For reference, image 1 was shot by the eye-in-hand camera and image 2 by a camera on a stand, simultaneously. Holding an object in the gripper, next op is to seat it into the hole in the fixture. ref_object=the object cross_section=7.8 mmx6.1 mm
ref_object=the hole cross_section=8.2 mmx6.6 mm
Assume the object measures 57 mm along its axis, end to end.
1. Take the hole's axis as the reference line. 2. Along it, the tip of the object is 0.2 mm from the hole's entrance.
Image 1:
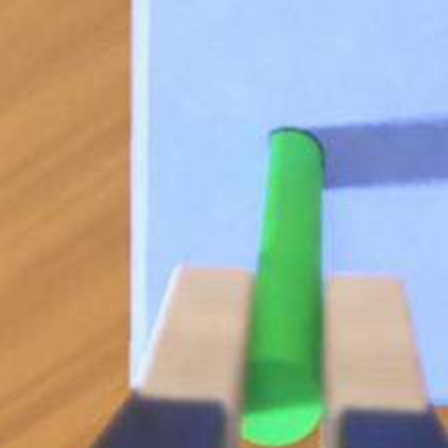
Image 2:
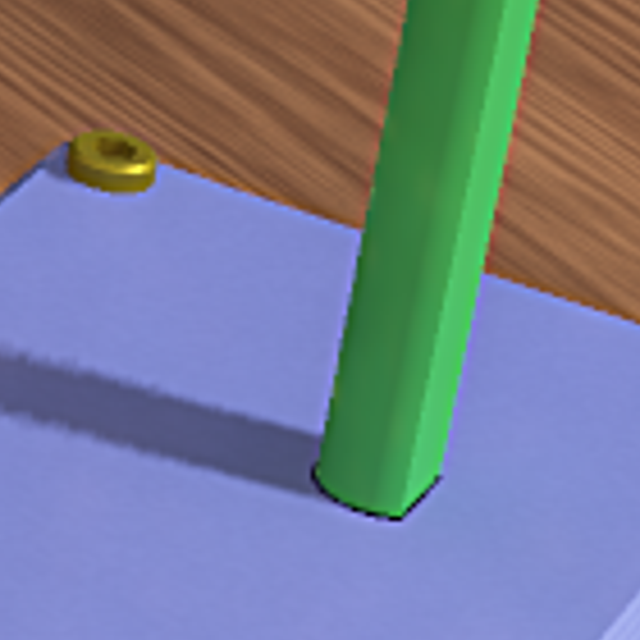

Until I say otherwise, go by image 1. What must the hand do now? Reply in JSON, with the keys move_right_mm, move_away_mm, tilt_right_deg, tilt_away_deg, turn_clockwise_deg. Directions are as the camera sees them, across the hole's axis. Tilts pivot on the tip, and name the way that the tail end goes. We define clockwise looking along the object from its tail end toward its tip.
{"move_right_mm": 0.0, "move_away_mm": -0.1, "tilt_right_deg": 0, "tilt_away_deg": 0, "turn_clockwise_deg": 0}
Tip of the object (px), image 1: (288, 161)
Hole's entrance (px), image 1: (289, 160)
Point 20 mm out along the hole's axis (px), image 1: (284, 225)
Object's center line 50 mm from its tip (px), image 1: (274, 361)
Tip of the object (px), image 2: (384, 482)
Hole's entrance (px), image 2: (382, 485)
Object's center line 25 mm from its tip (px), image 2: (466, 75)
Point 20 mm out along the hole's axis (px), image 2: (448, 162)
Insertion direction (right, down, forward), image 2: [-0.18, 0.81, 0.56]
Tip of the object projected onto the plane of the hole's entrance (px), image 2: (383, 484)
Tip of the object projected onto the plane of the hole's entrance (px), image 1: (288, 161)
